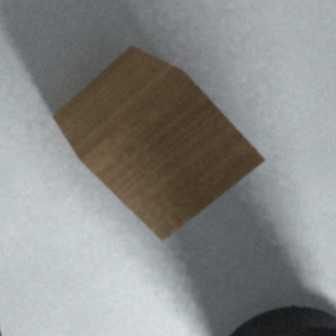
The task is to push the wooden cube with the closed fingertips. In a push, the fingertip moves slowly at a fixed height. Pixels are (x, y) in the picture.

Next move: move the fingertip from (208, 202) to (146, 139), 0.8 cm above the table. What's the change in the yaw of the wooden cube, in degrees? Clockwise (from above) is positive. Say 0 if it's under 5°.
0
